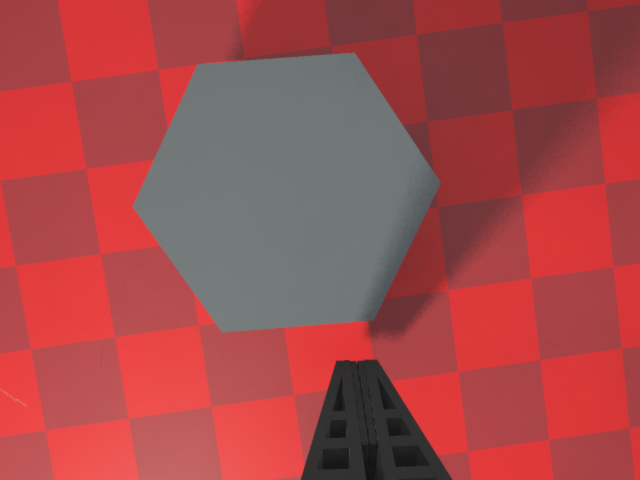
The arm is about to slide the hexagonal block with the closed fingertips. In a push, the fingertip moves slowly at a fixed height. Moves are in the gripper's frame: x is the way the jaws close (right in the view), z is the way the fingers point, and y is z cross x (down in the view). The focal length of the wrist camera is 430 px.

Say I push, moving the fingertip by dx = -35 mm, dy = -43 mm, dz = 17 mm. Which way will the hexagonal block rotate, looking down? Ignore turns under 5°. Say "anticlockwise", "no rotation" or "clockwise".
clockwise

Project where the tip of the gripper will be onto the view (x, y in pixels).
(217, 215)

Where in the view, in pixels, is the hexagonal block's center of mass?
(291, 197)

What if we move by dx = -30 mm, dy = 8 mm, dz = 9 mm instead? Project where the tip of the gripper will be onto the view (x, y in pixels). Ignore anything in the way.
(250, 386)

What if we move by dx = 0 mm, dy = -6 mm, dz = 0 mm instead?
(356, 364)

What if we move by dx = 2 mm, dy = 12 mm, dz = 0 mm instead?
(364, 416)

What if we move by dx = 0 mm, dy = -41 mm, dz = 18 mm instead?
(351, 218)

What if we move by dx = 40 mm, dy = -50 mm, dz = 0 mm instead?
(540, 204)
